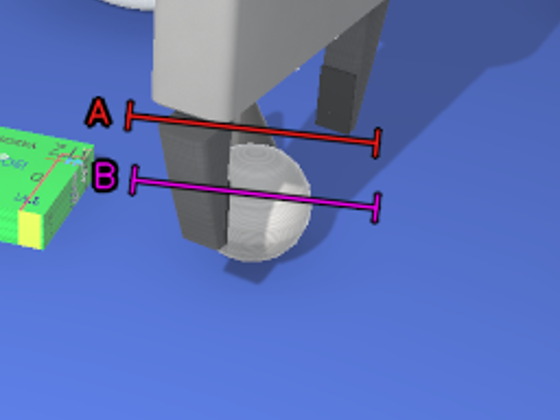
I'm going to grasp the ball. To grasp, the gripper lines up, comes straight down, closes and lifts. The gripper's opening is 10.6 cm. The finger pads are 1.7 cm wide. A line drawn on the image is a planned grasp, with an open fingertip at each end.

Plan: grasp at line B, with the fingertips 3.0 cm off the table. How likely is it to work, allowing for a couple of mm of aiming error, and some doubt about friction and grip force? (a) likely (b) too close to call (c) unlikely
a
